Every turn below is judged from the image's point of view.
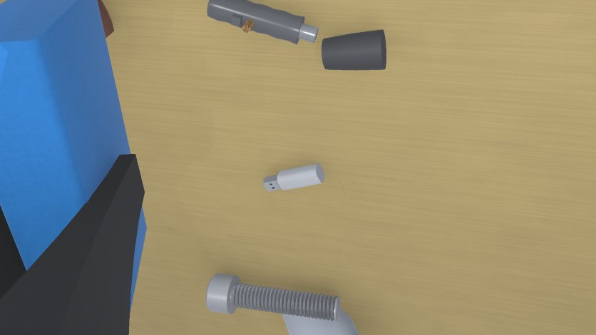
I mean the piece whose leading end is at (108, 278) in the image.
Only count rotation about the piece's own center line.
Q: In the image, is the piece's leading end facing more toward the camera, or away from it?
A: away

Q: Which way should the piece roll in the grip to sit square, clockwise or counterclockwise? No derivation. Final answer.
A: clockwise
